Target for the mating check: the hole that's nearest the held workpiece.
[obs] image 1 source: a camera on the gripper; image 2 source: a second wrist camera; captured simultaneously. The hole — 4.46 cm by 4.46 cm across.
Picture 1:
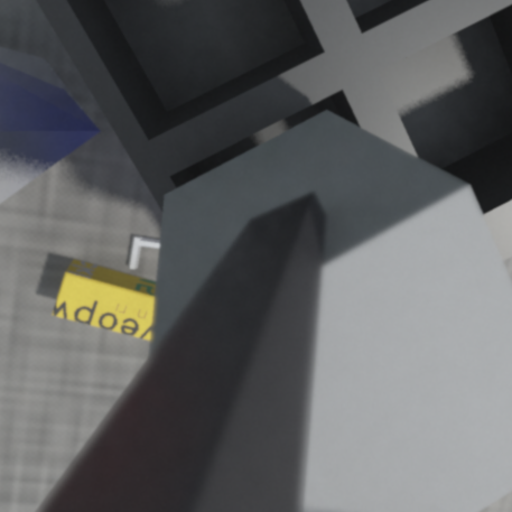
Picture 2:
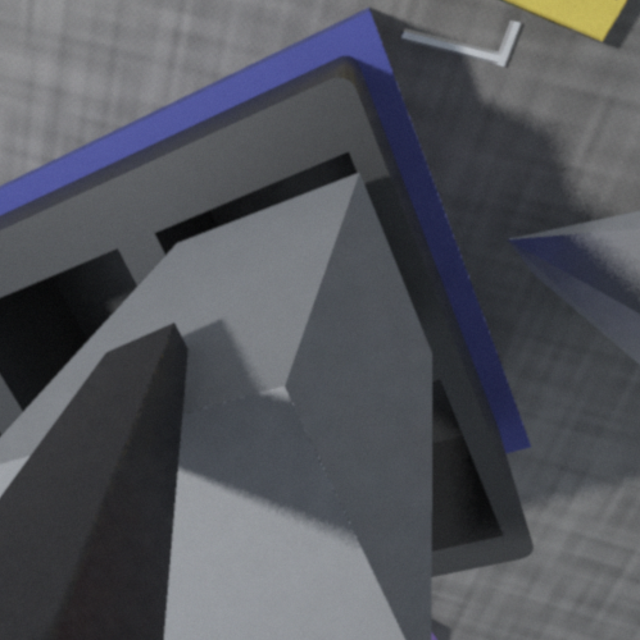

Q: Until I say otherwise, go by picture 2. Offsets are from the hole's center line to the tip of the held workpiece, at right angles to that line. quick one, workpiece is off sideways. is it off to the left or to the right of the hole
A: to the right
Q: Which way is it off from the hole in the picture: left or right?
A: Right
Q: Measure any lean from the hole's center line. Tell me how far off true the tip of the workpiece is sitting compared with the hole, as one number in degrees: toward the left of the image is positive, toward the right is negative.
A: -4°
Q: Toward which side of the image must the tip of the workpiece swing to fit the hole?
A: Left
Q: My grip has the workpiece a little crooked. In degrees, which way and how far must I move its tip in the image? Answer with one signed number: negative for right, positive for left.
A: 4°
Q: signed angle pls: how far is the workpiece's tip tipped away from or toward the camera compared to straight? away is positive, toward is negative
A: -2°
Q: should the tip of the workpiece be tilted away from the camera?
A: yes
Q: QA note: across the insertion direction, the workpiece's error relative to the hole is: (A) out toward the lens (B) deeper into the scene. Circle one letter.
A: A
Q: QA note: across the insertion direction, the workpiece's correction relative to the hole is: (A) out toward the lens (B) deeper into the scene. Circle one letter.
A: B
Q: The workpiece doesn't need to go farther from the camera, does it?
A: Yes, it does.
